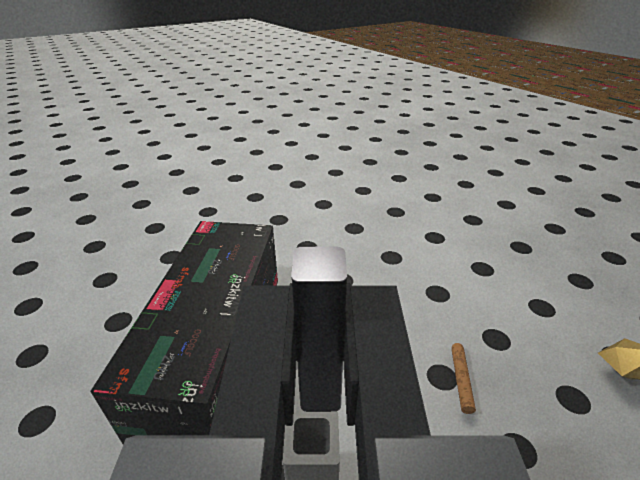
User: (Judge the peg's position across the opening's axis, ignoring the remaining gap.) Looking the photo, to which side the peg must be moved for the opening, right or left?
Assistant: Left
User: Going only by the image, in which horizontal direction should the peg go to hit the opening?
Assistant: Leftward
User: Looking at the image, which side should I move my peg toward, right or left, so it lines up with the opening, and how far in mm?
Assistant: Left, 3.0 mm
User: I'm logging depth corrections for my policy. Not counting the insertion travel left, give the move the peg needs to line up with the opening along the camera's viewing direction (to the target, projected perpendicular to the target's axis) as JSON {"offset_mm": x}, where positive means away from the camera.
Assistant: {"offset_mm": 0.8}
